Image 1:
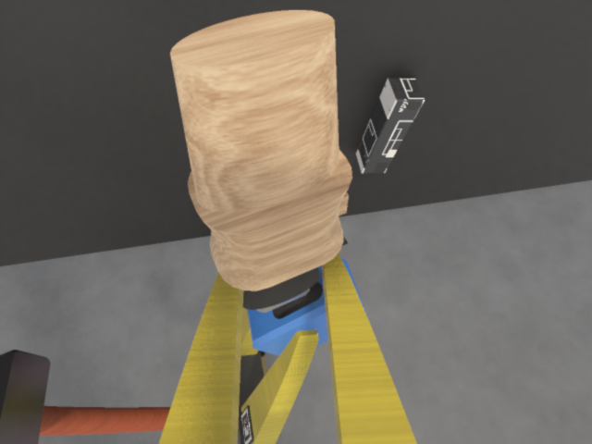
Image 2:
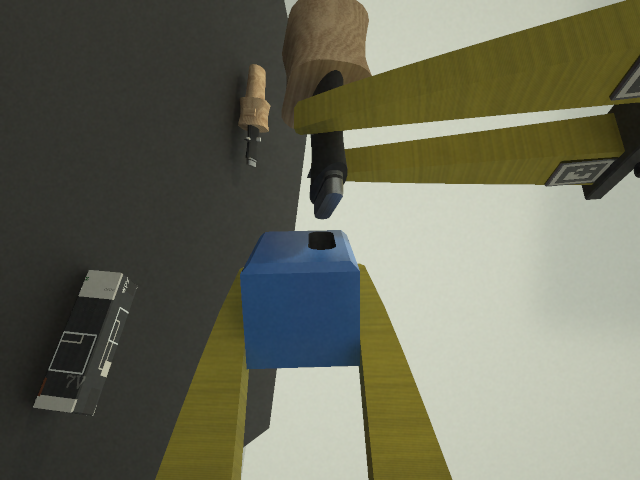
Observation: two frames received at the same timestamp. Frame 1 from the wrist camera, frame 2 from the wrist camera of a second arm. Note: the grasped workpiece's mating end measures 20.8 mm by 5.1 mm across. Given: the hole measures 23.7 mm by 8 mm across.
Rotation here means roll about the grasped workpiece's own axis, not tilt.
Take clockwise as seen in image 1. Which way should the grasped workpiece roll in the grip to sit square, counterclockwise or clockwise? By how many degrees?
Clockwise, 22.7°
